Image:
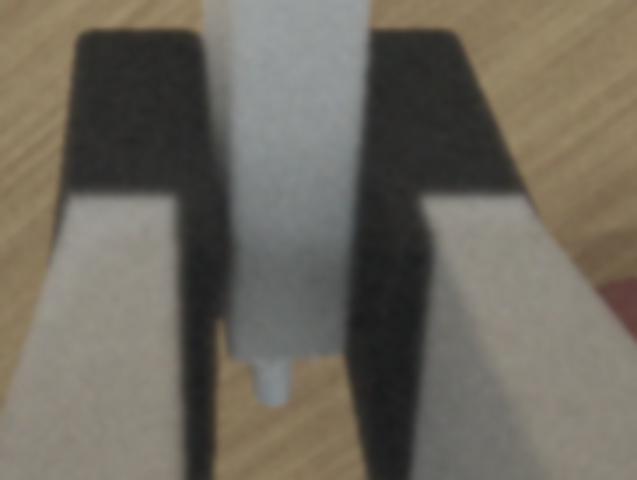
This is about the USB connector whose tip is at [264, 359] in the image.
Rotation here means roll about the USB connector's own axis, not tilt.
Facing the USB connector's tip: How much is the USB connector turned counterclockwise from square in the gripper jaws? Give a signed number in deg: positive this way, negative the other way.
-4
